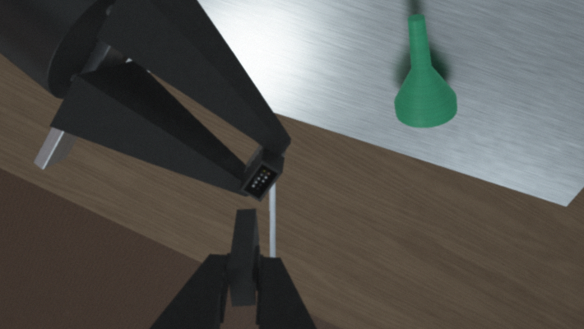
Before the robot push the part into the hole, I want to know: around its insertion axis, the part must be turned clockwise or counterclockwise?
Clockwise

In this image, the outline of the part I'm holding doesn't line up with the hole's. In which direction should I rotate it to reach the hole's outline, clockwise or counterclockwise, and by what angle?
Clockwise, 36°.

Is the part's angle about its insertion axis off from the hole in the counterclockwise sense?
Yes.

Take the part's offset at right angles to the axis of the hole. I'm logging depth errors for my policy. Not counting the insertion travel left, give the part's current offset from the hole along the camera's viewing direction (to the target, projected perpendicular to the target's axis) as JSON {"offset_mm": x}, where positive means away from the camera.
{"offset_mm": 2.3}

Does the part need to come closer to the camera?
Yes.

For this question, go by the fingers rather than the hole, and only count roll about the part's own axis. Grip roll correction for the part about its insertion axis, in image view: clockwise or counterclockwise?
clockwise

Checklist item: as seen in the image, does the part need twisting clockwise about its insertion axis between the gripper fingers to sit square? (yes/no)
Yes

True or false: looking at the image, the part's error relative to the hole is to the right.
False

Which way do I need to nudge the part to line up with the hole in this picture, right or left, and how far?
Right, 1.1 mm

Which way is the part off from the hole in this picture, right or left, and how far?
Left, 1.1 mm

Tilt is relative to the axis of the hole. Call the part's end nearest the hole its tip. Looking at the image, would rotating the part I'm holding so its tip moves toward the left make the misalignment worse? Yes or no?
Yes

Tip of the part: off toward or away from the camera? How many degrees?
Toward, 2°

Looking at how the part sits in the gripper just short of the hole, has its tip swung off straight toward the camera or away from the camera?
Its tip has swung 2° toward the camera.
